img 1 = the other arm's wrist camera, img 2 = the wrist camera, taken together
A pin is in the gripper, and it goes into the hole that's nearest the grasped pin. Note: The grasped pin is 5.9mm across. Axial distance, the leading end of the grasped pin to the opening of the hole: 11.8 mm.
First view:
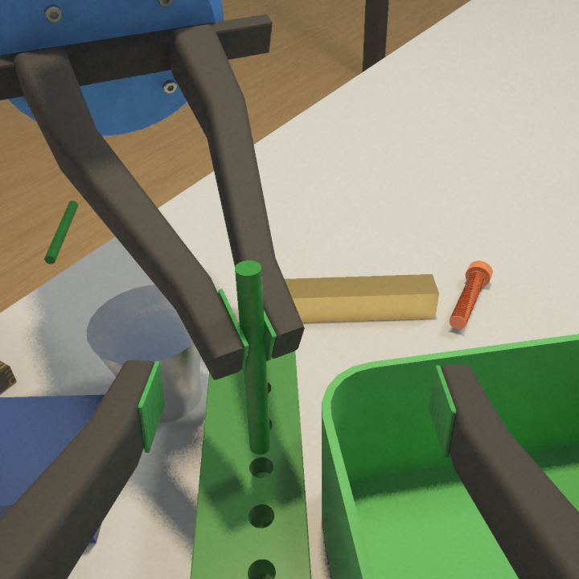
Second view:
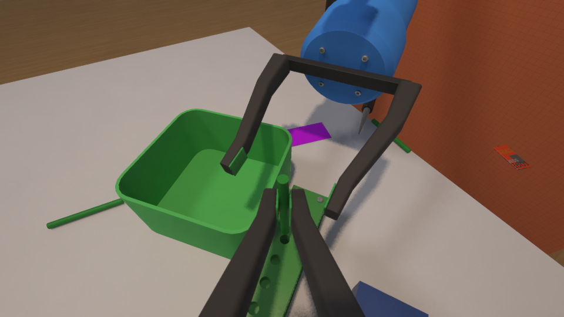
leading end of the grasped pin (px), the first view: [260, 446]
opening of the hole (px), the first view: [261, 467]
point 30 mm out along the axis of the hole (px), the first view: [254, 400]
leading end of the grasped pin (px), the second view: [285, 230]
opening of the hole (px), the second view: [284, 239]
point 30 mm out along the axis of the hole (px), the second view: [285, 220]
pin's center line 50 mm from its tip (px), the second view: [283, 191]
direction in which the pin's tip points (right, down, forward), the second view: [0.03, 0.65, 0.76]
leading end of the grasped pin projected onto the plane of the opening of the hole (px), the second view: [284, 237]
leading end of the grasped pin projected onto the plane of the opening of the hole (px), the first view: [262, 470]
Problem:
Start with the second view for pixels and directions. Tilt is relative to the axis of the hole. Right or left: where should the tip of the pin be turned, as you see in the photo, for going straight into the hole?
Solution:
left
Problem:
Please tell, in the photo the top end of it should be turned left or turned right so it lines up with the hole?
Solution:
right
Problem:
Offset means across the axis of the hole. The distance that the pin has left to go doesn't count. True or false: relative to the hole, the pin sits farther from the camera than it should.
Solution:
True
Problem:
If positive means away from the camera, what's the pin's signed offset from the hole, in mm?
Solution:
+1.3 mm
